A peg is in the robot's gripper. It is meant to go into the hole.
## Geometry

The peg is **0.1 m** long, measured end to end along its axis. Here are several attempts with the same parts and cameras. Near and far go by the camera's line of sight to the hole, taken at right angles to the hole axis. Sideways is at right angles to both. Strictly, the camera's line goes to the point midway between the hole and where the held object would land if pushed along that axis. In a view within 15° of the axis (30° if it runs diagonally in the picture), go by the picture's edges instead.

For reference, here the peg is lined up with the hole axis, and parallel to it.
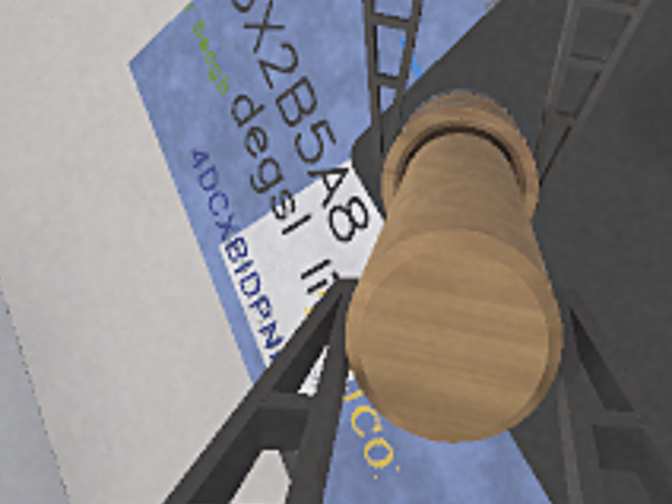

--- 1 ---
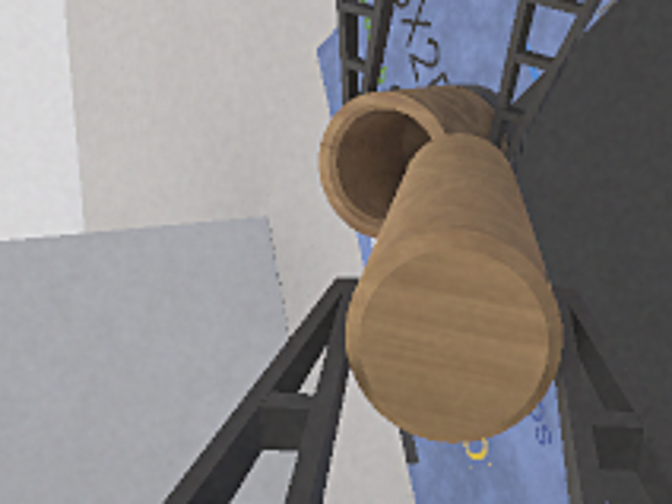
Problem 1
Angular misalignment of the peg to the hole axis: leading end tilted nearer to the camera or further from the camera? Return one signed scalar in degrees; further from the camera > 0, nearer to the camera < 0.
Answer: 18
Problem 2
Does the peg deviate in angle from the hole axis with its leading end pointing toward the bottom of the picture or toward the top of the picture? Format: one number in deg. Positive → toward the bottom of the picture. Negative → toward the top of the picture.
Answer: -9
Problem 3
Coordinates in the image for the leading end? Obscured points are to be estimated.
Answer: (459, 188)
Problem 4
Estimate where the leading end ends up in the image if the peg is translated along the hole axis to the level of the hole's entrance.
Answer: (467, 184)

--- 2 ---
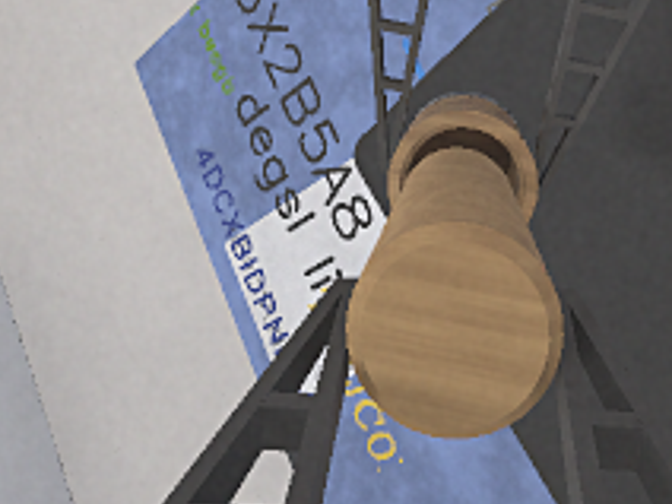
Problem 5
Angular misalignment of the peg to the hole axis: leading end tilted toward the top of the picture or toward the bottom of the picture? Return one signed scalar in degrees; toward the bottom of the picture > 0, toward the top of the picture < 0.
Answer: 3
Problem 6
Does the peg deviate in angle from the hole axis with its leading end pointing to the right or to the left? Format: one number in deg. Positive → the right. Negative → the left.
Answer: 0
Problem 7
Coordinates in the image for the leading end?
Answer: (457, 202)
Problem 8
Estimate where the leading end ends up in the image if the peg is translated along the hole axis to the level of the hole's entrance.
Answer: (457, 192)

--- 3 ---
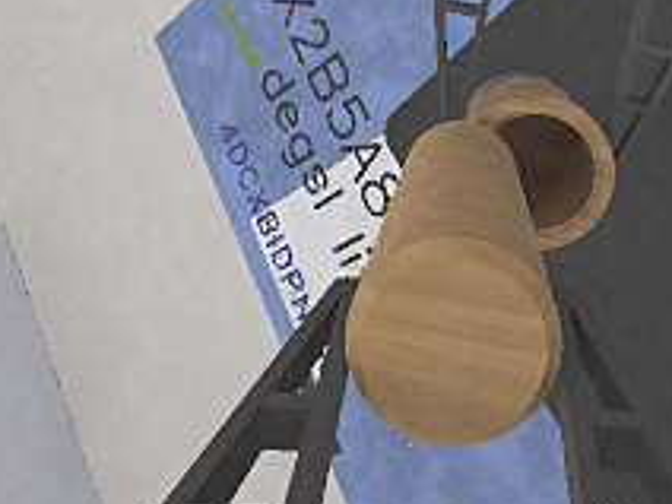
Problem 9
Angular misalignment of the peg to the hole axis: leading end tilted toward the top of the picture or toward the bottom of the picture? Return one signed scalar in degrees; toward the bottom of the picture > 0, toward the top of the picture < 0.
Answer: 0
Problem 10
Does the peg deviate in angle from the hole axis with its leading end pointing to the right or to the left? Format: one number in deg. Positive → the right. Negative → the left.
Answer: 0
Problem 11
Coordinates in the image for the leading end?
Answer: (460, 174)
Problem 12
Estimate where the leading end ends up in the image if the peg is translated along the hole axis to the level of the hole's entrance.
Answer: (460, 171)
